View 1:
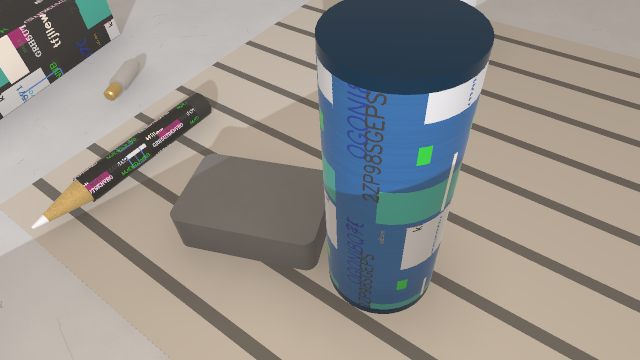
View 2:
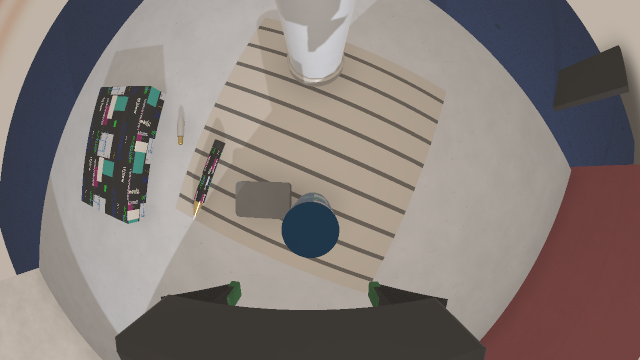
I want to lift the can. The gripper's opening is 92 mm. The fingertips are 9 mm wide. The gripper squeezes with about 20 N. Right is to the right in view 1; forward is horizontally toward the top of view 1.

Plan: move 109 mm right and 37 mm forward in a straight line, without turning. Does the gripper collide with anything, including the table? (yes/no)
no
